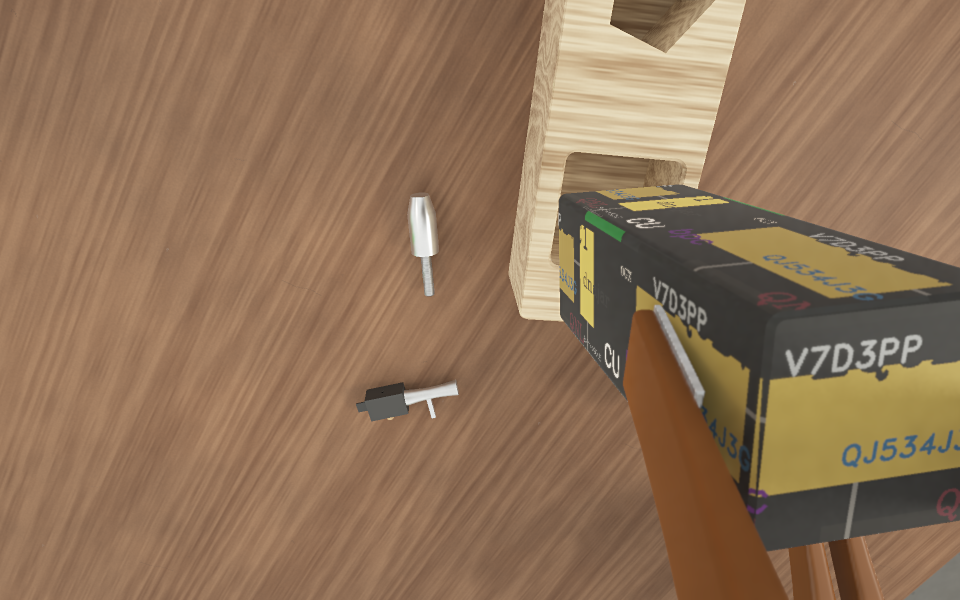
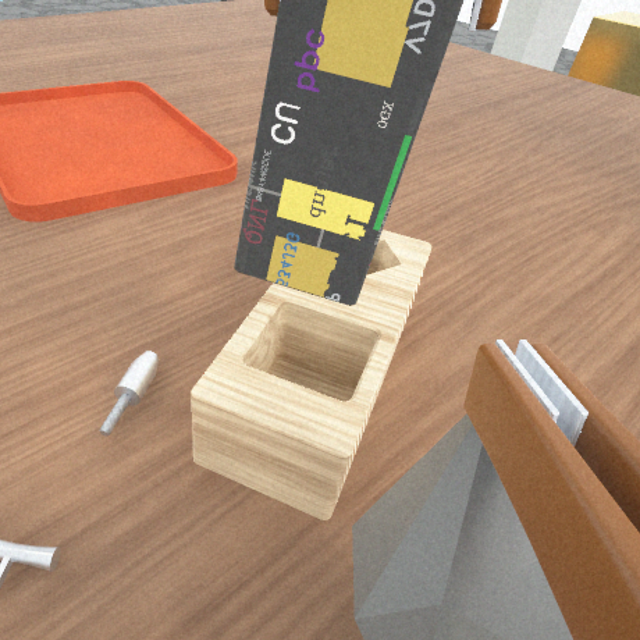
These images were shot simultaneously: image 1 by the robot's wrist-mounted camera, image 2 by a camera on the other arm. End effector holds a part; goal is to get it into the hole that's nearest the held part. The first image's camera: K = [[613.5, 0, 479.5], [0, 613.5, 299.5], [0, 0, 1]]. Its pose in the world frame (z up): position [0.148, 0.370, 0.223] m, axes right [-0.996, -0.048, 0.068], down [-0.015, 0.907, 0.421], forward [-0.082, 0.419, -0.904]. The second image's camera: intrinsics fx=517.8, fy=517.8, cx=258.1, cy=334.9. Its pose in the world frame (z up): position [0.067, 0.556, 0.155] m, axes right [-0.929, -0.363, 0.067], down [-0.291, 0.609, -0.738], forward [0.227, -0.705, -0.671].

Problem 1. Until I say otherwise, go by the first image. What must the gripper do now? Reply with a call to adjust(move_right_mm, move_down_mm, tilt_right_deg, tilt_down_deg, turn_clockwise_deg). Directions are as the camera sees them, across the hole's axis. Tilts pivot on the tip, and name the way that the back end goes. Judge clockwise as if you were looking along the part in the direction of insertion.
adjust(7.2, -0.6, -5, 6, 9)

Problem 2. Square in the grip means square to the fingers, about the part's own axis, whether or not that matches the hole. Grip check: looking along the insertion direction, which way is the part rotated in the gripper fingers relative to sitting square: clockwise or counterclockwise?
Counterclockwise

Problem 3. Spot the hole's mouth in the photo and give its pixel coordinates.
(615, 215)

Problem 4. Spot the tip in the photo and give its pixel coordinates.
(621, 253)

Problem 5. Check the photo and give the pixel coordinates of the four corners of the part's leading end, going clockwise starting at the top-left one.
(560, 196), (682, 186), (676, 305), (562, 317)

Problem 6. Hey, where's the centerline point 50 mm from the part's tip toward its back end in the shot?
(712, 314)

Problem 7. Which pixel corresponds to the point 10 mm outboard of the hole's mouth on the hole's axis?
(624, 225)

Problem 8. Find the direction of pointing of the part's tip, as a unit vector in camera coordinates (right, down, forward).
[-0.15, -0.31, 0.94]

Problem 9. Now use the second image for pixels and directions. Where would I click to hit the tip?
(304, 262)

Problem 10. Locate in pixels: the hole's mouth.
(313, 344)

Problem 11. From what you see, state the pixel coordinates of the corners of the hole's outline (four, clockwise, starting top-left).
(283, 298), (380, 330), (349, 401), (239, 360)

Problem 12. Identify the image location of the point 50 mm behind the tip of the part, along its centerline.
(351, 85)

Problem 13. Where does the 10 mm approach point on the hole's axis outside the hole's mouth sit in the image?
(317, 322)

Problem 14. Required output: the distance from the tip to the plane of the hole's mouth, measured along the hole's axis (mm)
32 mm

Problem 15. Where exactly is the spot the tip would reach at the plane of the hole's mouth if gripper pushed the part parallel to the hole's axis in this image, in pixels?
(292, 340)

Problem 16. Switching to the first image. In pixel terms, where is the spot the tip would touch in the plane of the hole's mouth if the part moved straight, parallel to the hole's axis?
(593, 218)
